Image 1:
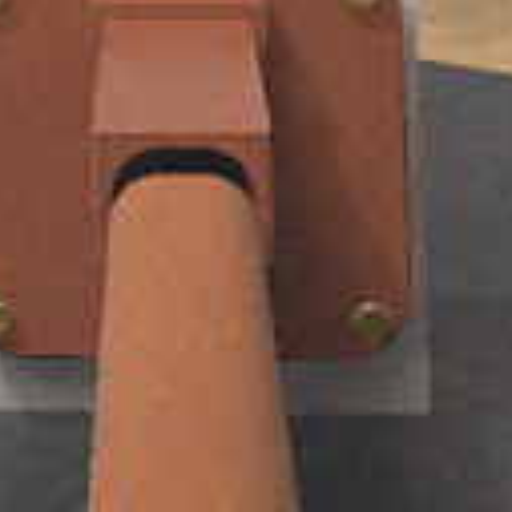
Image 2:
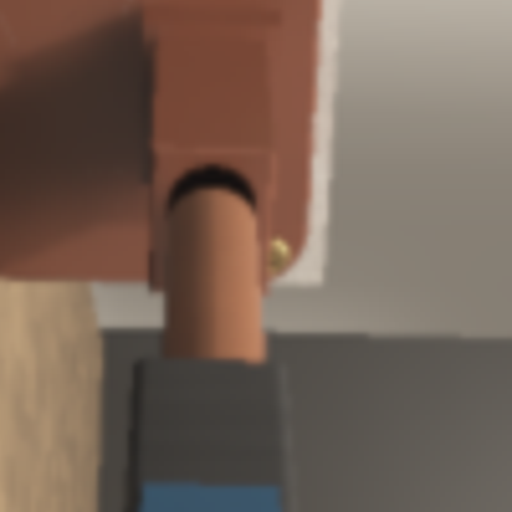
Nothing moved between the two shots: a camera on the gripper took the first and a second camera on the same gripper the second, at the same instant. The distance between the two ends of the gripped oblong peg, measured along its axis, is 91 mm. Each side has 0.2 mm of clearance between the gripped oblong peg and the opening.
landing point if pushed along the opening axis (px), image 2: (210, 224)
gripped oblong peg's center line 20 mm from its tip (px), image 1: (186, 318)
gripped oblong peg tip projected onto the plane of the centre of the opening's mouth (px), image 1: (182, 199)
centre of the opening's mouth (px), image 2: (210, 224)
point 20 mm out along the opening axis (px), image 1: (185, 281)
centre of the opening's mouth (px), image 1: (182, 199)
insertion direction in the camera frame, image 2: [0.00, -0.47, 0.88]
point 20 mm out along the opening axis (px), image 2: (211, 293)
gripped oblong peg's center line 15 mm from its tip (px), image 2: (211, 302)
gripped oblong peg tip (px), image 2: (210, 248)
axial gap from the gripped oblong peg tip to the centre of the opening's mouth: 7.5 mm
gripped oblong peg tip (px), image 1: (183, 228)
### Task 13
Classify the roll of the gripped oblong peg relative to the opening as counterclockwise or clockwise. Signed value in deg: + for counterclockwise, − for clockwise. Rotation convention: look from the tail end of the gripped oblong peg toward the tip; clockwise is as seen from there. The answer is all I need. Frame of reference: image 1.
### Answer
0
